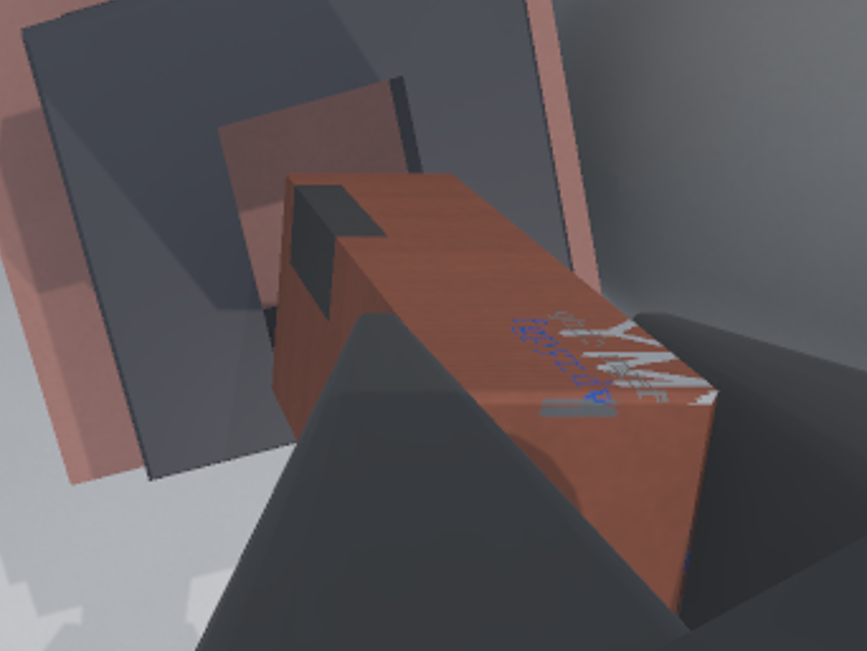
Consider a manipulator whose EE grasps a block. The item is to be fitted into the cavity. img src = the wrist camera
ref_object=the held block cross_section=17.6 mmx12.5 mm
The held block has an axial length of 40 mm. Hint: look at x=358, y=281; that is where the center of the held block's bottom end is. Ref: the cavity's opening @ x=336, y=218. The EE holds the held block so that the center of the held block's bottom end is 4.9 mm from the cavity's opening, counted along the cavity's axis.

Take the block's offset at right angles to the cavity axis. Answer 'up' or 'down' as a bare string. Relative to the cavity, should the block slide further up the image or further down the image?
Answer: up

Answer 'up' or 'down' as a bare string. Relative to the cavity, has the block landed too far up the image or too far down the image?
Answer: down

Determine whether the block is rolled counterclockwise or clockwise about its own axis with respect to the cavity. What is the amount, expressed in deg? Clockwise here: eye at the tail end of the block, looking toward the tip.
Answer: clockwise, 16 degrees

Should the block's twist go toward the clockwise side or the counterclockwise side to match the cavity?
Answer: counterclockwise

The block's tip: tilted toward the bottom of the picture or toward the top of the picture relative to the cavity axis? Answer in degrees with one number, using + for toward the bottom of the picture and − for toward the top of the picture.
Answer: 0
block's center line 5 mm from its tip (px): x=375, y=304
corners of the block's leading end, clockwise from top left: x=290, y=178, x=443, y=178, x=422, y=380, x=276, y=380
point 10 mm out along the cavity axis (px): x=369, y=259
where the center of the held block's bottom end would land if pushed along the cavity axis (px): x=342, y=261
